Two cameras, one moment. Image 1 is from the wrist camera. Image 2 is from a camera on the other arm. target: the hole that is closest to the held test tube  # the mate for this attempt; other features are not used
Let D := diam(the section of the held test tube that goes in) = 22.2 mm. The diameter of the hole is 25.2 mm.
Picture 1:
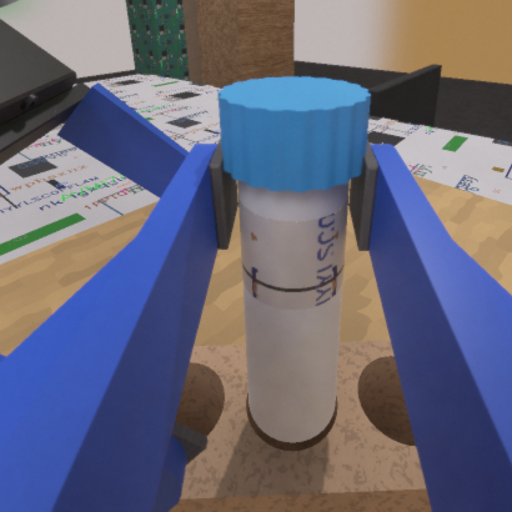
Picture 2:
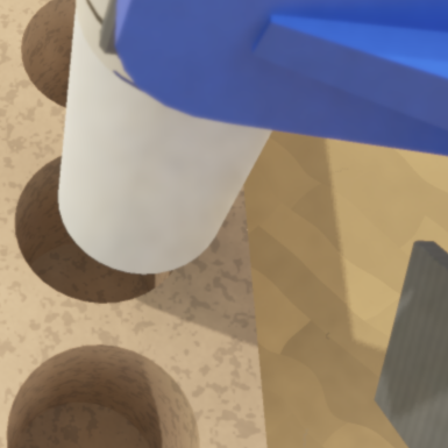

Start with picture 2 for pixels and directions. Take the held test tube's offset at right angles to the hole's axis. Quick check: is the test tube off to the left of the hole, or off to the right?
It's off to the right.
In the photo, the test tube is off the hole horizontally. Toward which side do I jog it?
The left side
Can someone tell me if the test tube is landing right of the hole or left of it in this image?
It's landing right of it.
